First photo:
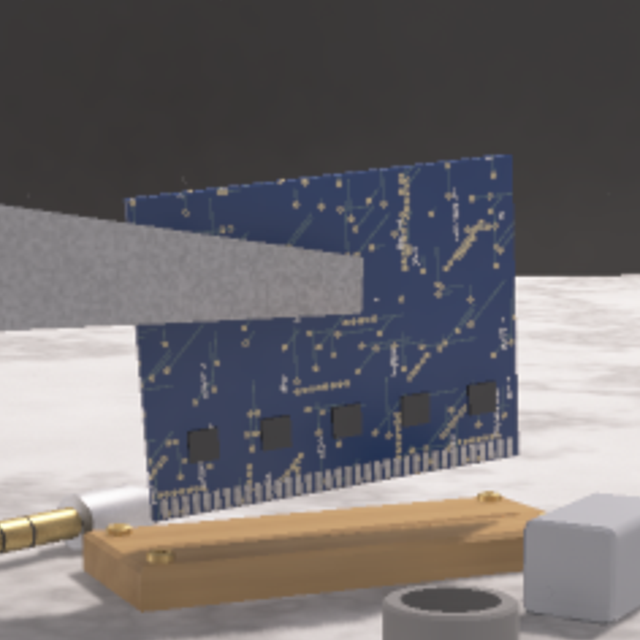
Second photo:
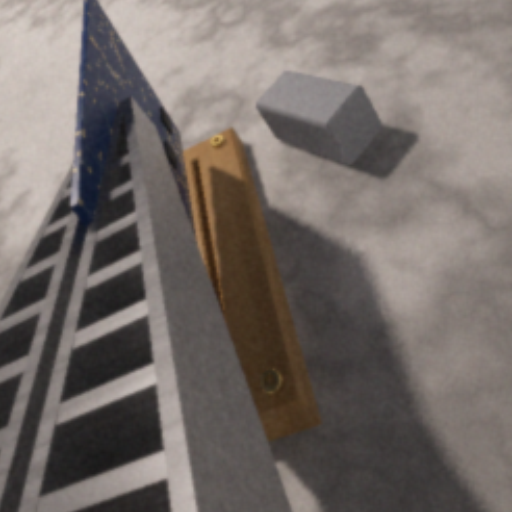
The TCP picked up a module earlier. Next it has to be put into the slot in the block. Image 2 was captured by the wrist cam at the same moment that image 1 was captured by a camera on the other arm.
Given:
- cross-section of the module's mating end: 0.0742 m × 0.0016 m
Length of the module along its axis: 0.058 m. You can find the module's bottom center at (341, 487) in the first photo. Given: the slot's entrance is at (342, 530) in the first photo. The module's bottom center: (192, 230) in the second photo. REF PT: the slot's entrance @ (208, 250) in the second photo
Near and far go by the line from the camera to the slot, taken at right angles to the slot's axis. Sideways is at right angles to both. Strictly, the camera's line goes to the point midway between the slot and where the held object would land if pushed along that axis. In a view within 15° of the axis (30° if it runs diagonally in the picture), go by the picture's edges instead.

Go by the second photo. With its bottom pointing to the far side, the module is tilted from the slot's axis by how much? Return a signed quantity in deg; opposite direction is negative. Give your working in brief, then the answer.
If it were straight, the module would be seen about 50° from end-on
It's seen about 42° from end-on
Its rear end leans 50 - 42 = 8° to the near side, so its bottom points to the far side
=> 8
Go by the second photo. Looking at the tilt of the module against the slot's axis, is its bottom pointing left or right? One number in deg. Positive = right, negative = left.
-3
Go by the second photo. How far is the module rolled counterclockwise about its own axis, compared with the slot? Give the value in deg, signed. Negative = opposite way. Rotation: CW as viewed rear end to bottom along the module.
-1
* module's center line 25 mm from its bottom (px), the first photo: (334, 356)
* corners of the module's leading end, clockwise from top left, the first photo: (159, 518), (508, 455), (512, 457), (162, 521)
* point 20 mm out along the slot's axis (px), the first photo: (342, 424)
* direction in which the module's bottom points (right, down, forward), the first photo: [0.06, 0.96, 0.28]
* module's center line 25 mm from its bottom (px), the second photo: (150, 168)
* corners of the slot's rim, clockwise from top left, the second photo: (192, 163), (197, 160), (234, 383), (225, 386)
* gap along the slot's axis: 8.2 mm
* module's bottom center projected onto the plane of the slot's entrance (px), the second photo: (208, 250)
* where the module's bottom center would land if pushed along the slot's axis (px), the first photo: (341, 530)
